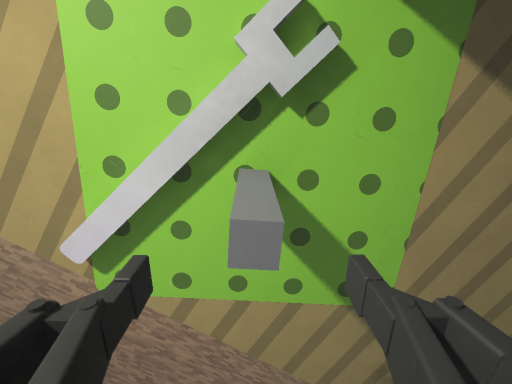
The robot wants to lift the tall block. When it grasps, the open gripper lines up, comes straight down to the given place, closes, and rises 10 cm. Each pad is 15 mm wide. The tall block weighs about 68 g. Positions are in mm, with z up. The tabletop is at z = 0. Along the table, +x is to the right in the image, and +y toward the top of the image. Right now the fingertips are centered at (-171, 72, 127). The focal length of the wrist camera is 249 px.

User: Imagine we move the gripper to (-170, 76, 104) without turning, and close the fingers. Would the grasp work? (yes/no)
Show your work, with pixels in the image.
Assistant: Open fingertips: (169, 238) and (333, 238)
Their height above the table: 104 mm
Way in: clear.
The fingers overlap it by 8 mm from their tips.
Width at the pads: 26 mm
Once gripped, the pads press on it head-on.
Weight: about 68 g
Center of mass: (253, 205), 1 mm horizontally from the middle of where it's gripped
The pads can hold that.
Answer: yes

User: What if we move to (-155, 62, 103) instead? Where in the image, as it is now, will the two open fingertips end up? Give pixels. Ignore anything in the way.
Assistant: (201, 261) and (358, 261)

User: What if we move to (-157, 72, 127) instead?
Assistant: (184, 272) and (378, 271)

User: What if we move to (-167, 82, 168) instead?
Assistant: (99, 338) and (423, 334)

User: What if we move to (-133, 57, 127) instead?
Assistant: (240, 300) and (424, 298)

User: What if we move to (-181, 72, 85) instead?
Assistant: (161, 230) and (303, 230)

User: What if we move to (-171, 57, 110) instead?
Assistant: (167, 278) and (330, 277)

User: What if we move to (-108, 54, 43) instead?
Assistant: (277, 226) and (384, 226)
